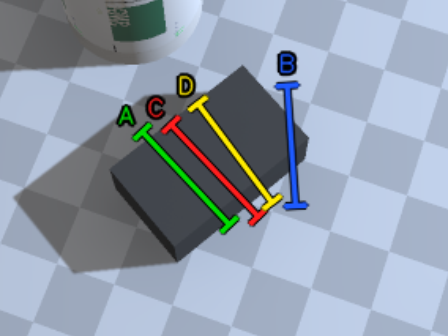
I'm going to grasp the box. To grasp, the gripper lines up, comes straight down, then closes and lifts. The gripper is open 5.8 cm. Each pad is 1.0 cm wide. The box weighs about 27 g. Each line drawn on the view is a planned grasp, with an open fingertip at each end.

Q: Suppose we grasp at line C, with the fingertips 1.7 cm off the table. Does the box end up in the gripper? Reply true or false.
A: true
